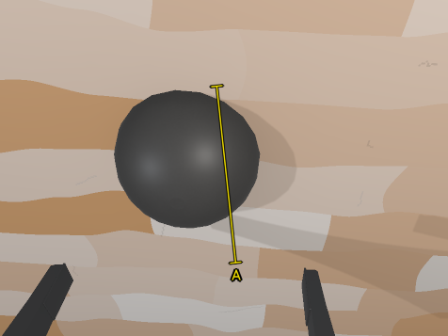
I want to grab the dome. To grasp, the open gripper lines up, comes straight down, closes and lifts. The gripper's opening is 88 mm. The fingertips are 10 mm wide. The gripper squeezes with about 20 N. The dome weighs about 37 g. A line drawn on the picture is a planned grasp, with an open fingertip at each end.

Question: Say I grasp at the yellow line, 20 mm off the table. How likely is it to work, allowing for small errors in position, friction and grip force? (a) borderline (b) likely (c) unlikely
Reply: c
